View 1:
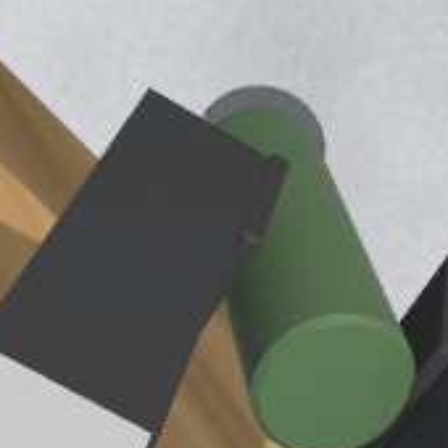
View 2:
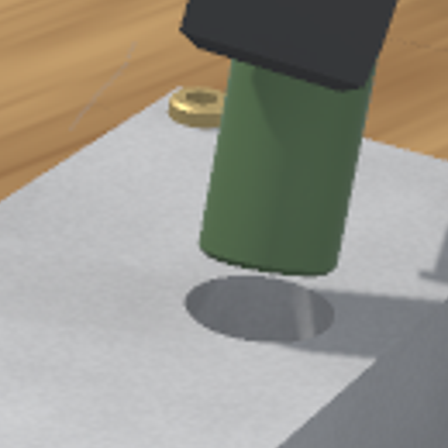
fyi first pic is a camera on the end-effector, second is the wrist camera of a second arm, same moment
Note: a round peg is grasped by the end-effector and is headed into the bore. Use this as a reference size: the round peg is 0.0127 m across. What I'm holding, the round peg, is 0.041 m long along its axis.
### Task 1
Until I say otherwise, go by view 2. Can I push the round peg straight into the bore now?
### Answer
Not yet. Tilt the round peg's tail end 3° left and 16° to the near side, pivoting on its tip. Then guide it straight in.
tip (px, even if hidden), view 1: (256, 161)
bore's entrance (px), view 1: (259, 148)
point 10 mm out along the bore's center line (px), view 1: (250, 176)
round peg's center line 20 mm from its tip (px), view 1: (288, 255)
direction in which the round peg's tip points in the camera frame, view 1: [-0.32, -0.37, 0.87]
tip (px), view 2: (266, 262)
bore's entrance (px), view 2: (259, 308)
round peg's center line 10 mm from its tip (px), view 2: (286, 153)
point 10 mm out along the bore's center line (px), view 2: (273, 208)
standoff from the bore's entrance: 4.7 mm
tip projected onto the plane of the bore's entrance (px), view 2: (259, 308)
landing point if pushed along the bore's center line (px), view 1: (259, 149)
